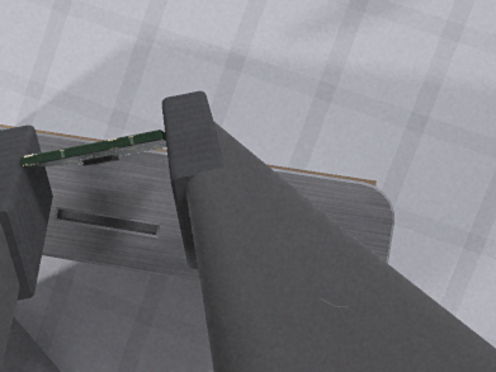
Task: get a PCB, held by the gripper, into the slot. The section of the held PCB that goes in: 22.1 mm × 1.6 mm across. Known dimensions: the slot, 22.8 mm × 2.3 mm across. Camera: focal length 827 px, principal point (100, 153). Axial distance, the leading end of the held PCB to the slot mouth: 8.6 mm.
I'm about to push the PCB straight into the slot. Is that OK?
Not yet. Roll the PCB 19 degrees clockwise, as seen from its back end. Shift the PCB 4.9 mm left and 15.6 mm down in the image. Then push it straight in.

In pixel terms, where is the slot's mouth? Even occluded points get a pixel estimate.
(106, 222)

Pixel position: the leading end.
(124, 151)

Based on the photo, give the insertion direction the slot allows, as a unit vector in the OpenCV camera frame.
[0.13, 0.01, 0.99]

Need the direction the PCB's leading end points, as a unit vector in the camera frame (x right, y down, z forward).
[0.13, 0.01, 0.99]

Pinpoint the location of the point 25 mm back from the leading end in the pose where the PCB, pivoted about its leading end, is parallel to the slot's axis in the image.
(110, 150)

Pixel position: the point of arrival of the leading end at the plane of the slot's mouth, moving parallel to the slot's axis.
(128, 152)
